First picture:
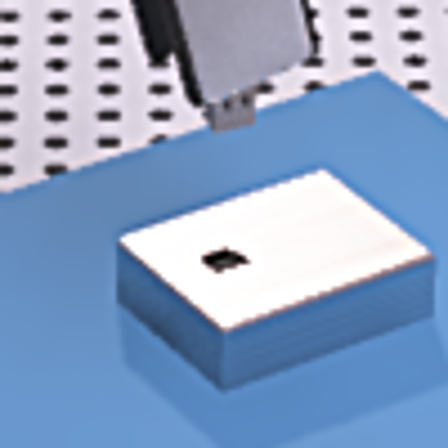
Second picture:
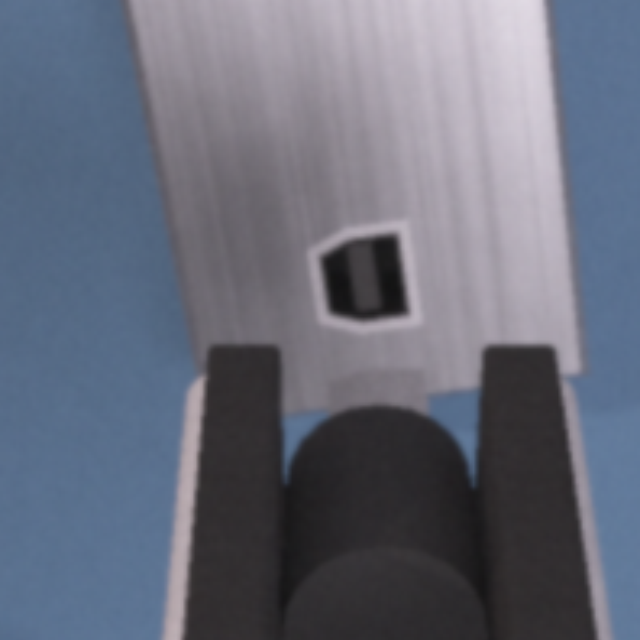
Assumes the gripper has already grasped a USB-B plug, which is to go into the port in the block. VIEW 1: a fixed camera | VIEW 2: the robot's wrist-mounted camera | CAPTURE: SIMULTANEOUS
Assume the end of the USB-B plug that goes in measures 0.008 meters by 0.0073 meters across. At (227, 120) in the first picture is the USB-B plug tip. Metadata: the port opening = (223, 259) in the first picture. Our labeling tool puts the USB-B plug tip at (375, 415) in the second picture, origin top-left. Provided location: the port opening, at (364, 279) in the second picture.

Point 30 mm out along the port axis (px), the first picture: (224, 120)
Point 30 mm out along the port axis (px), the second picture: (368, 418)
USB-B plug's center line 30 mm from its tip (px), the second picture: (383, 618)
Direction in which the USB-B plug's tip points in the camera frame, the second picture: [0.00, -0.46, 0.89]
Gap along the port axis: 30.1 mm
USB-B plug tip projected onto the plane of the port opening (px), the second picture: (369, 276)
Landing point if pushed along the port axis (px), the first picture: (226, 260)

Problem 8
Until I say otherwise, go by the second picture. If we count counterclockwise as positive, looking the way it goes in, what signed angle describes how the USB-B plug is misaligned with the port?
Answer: -9°

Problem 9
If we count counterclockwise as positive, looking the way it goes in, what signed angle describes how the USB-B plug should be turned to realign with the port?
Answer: 9°

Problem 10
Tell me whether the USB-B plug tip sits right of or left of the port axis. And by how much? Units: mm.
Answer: Right, 0.6 mm
